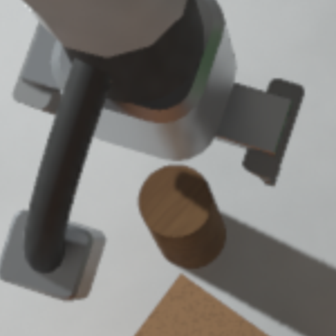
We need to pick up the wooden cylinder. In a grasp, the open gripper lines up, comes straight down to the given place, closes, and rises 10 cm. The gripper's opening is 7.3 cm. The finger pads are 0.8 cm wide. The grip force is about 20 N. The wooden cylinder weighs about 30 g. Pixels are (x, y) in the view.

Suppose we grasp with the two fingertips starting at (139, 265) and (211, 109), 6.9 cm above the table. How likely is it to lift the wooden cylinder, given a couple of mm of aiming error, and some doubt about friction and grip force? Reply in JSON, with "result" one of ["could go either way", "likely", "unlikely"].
{"result": "unlikely"}
